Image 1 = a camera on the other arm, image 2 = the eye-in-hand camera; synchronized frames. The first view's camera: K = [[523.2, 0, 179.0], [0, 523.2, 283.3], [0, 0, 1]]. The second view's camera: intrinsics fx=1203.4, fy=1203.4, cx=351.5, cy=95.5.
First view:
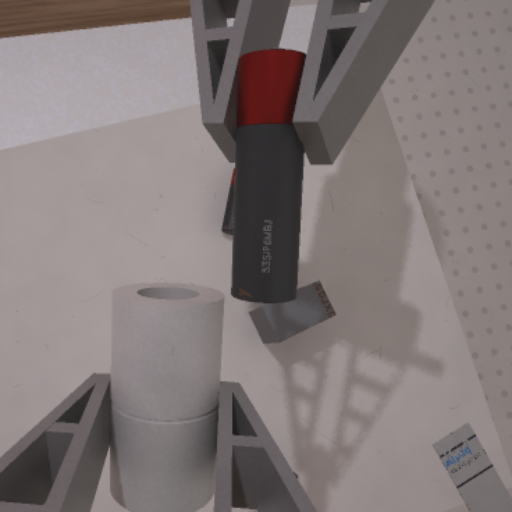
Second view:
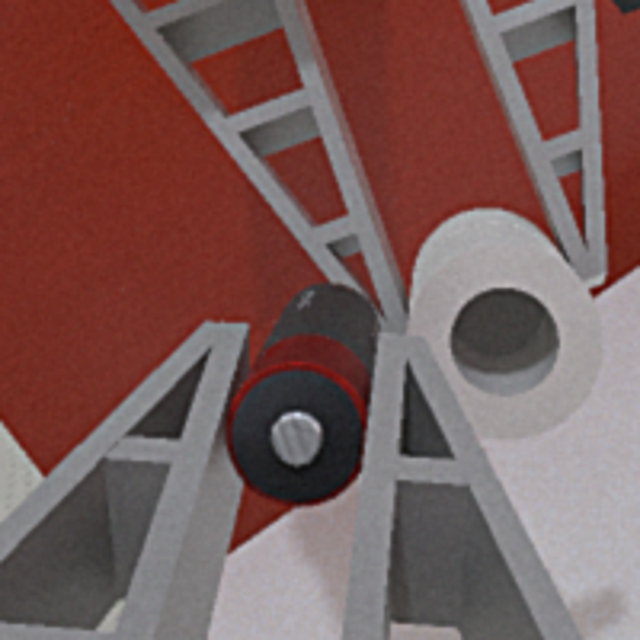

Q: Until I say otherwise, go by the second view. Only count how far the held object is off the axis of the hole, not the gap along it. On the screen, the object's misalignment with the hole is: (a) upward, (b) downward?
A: (a) upward

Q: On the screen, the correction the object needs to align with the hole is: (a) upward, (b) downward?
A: (b) downward

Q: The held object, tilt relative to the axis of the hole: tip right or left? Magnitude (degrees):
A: Left, 1 degree

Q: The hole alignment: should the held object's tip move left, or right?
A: Right

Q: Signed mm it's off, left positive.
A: 24.3 mm

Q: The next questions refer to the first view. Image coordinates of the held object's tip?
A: (263, 297)

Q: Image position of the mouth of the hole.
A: (168, 292)

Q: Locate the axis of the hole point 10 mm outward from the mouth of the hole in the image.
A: (169, 252)

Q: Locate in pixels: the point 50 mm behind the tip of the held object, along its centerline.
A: (273, 57)

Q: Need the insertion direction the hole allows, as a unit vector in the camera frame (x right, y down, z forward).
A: [-0.03, 0.98, 0.18]

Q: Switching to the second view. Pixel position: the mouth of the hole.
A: (504, 341)

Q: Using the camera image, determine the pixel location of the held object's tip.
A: (329, 333)

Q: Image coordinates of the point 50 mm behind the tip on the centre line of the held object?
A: (297, 436)

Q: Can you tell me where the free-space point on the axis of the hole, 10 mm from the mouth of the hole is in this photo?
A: (509, 357)

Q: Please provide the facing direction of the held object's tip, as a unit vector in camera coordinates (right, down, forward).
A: [0.04, 0.00, 1.00]

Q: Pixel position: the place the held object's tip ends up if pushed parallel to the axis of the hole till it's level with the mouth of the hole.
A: (331, 330)

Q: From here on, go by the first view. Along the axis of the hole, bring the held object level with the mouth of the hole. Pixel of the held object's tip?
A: (262, 306)
